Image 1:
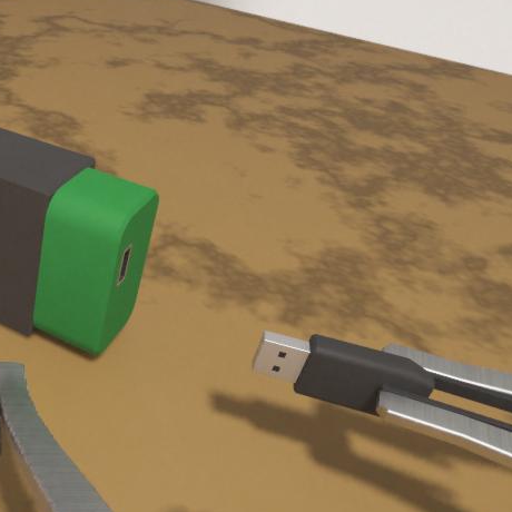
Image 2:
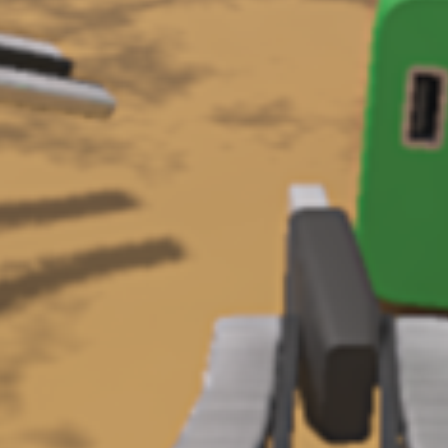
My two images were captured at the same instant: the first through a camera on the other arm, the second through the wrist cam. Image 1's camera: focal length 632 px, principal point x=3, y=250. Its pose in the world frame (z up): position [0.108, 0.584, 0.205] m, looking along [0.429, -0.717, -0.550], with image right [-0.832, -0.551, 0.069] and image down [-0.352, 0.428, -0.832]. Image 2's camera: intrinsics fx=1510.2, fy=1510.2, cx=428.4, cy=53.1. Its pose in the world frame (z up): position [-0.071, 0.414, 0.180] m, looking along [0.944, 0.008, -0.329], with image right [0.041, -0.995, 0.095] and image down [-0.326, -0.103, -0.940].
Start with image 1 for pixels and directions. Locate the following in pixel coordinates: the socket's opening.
x=124, y=265
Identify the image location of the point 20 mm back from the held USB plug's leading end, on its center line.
x=333, y=371
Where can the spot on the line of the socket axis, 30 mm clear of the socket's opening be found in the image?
x=213, y=300
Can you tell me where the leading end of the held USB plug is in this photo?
x=257, y=350
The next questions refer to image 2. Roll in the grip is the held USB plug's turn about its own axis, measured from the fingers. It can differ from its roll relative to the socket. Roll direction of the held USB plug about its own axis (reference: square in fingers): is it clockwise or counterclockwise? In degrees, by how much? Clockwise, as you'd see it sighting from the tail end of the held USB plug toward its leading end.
2° clockwise
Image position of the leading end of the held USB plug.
x=304, y=224
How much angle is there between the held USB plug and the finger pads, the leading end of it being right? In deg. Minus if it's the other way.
-9
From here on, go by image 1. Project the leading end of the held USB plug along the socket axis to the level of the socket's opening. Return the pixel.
x=104, y=286
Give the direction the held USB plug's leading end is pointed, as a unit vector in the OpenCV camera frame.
[-0.94, -0.25, 0.24]
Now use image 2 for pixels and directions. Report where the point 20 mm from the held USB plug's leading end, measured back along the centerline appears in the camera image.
x=323, y=297
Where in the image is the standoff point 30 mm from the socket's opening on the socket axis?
x=416, y=181
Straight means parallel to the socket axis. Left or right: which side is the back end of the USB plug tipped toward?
Right
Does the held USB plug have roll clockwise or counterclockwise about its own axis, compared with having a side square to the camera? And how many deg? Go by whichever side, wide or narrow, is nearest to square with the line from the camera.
16° clockwise
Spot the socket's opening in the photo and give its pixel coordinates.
x=425, y=107
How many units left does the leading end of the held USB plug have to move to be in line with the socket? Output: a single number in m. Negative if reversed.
-0.0144
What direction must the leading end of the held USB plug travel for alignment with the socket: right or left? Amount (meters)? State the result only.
0.0144 m right
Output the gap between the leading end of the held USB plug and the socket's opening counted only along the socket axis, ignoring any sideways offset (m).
0.0475
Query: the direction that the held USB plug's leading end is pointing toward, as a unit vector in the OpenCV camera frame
[-0.20, -0.35, 0.92]
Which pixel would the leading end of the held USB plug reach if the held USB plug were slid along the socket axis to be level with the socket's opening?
x=338, y=100
